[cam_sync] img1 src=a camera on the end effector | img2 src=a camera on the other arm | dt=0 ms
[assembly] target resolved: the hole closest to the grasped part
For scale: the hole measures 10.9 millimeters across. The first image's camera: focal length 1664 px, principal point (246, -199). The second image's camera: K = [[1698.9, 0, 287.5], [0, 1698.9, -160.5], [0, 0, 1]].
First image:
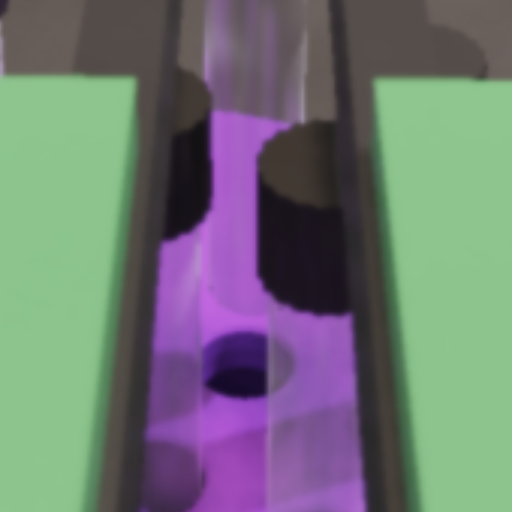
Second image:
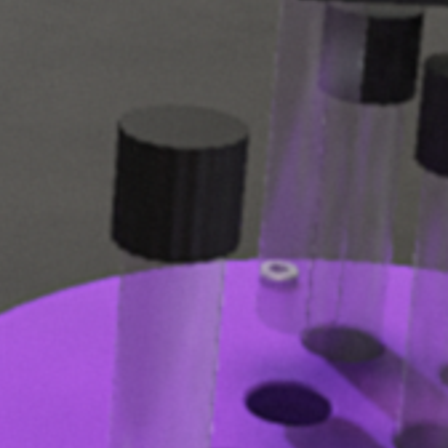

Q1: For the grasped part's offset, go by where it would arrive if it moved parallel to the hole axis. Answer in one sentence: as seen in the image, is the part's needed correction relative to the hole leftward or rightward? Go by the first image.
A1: Its needed correction is leftward.
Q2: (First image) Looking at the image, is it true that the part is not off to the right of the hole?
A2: No
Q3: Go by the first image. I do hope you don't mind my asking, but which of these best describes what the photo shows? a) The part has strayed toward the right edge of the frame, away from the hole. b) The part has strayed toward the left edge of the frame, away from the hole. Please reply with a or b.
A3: a
